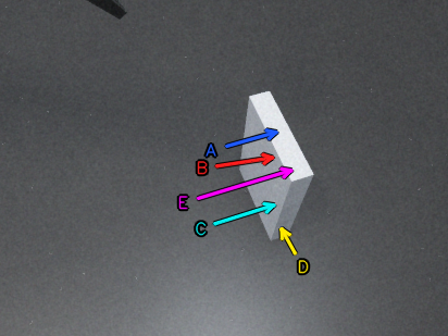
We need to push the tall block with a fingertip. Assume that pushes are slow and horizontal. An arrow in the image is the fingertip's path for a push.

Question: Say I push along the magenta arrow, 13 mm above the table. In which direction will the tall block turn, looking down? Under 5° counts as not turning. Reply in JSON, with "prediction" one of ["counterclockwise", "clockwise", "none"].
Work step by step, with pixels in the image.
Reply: The push goes from [198, 198] to [290, 170].
In the image, it goes mostly right.
The center of mass is at [270, 171]. Projected to the push's height, it's at [264, 193].
The push's line passes above the center of mass.
Pushing right, above the center of mass, turns it clockwise.
Answer: {"prediction": "clockwise"}
